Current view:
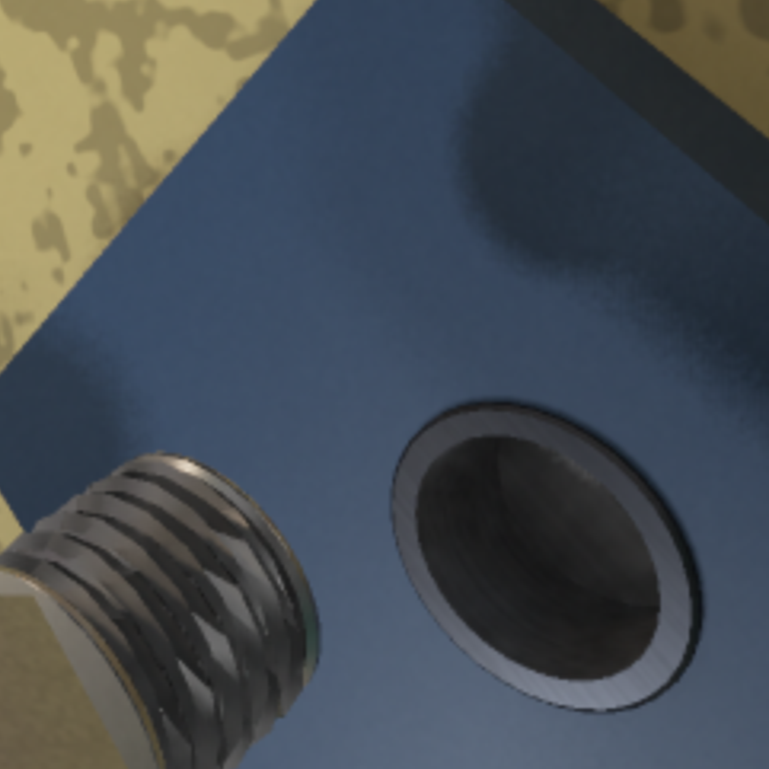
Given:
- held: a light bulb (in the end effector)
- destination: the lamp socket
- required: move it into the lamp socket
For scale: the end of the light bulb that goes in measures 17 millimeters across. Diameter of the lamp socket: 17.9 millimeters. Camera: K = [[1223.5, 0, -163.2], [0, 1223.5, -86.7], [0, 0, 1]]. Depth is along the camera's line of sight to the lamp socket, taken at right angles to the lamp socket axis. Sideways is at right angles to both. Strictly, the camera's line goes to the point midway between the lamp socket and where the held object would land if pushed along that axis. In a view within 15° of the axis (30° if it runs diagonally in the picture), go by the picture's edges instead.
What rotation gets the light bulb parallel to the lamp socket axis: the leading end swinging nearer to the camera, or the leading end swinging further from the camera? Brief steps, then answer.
Leading end at (211, 570)
10 mm back along its center line: (117, 650)
If it were straight, that would be at (120, 621)
The difference has a component of 19.5 px further from the camera
At about 11.57 px/mm, that's 19.5 / 11.57 = 1.7 mm
Its tail end leans asin(1.7 / 10) = 10° that way, so its leading end points nearer to the camera
Answer: further

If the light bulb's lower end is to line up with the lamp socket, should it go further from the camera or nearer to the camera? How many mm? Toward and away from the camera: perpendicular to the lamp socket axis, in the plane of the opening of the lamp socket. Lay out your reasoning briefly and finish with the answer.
Leading end at (211, 570), lamp socket at (529, 554)
Gap along the axis ≈ 31.8 mm
Pushed straight in, it lands at (424, 448)
Its miss has a component of 16.8 px further from the camera
Scale that way ≈ 10.7 px/mm
Offset = 16.8 / 10.7 = 1.6 mm
Answer: 1.6 mm nearer

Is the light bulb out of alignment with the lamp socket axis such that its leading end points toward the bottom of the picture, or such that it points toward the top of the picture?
up

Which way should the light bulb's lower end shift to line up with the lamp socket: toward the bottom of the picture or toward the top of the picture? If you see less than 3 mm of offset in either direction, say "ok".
down

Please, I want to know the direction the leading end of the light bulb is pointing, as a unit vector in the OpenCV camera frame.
[0.77, -0.17, 0.61]

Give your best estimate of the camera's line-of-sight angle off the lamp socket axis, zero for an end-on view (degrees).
30

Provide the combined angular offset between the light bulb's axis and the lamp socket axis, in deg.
12
